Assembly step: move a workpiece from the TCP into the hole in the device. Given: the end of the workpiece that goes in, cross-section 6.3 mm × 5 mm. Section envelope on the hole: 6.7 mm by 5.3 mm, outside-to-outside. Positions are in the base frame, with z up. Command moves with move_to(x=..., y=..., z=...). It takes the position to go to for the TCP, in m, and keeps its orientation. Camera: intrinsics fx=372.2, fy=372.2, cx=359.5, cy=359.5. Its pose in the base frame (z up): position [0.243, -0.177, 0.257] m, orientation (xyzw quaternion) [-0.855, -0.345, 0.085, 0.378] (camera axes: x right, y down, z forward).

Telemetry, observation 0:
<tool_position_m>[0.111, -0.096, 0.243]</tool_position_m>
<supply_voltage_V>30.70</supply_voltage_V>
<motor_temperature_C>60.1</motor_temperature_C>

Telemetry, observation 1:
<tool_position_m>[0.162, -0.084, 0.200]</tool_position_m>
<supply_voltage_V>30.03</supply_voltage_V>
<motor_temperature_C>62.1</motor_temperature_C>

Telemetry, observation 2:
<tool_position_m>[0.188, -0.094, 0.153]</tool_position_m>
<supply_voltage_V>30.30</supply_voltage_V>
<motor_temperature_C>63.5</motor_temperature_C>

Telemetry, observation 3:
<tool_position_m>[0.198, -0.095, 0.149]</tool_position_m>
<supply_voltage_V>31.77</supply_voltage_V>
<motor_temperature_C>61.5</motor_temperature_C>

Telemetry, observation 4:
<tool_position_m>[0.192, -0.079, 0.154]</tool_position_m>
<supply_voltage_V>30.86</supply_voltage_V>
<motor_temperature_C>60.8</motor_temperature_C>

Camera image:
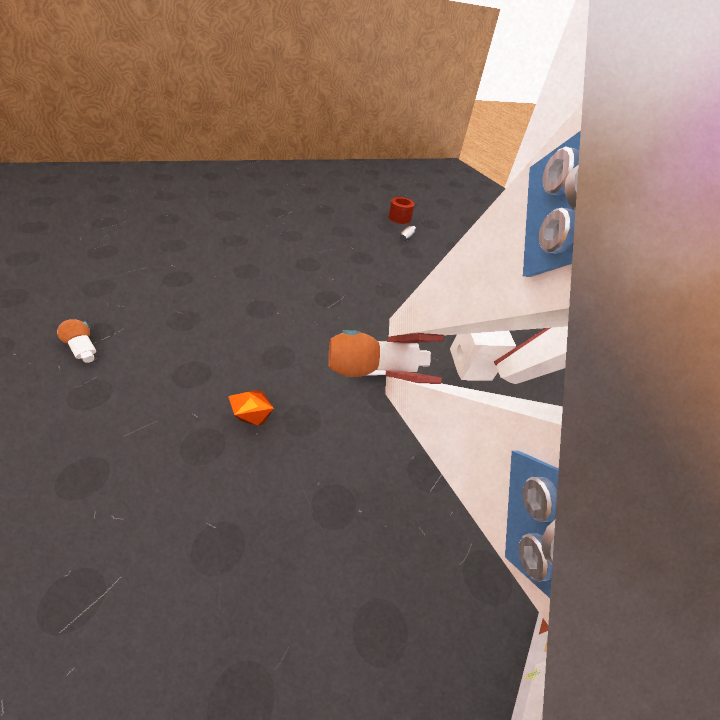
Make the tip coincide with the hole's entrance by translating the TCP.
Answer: move_to(x=0.198, y=-0.063, z=0.152)

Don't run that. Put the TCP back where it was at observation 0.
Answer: move_to(x=0.111, y=-0.096, z=0.243)
